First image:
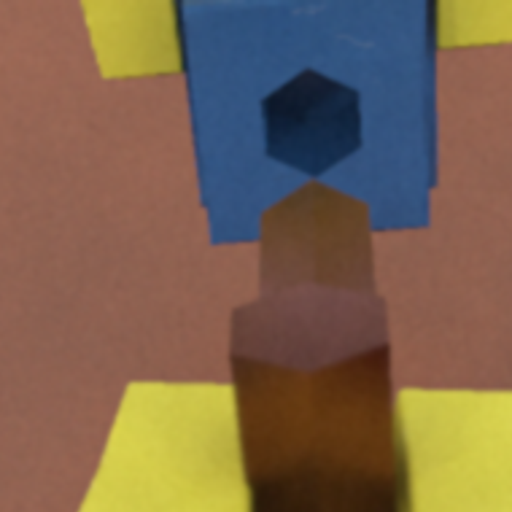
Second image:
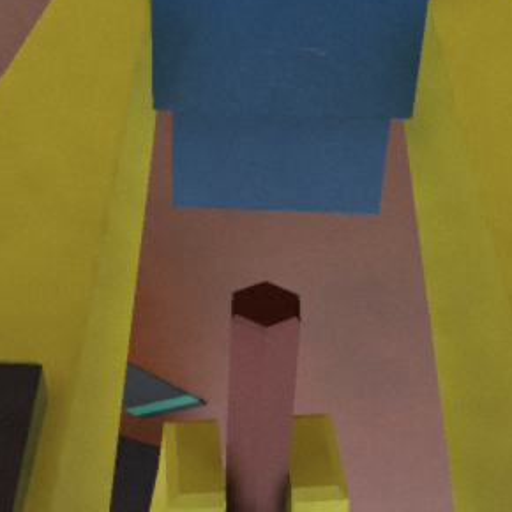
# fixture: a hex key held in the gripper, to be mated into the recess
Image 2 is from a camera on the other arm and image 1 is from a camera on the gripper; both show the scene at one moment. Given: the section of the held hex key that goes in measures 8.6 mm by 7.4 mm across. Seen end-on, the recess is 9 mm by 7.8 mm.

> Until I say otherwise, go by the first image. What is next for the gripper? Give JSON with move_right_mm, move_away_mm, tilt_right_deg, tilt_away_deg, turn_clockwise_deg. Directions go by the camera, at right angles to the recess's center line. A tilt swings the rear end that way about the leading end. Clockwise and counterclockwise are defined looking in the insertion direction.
{"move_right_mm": -0.1, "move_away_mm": 0.0, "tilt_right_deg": 0, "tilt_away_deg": 0, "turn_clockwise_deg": 0}
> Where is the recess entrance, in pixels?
(311, 124)
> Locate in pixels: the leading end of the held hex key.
(316, 233)
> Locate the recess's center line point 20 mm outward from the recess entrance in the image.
(315, 236)
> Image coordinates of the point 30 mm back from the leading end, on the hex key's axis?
(323, 476)
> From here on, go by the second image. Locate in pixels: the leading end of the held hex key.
(266, 303)
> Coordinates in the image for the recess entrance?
(273, 152)
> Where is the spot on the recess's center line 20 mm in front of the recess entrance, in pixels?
(264, 305)
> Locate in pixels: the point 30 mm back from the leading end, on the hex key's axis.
(255, 487)
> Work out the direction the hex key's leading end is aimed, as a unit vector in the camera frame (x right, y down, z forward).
[0.02, -0.86, -0.50]
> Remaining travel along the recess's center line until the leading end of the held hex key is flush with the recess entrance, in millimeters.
19.7 mm
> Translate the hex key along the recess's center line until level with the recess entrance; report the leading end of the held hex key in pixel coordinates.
(274, 152)
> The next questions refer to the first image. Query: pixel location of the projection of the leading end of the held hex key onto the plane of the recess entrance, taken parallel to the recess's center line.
(313, 123)
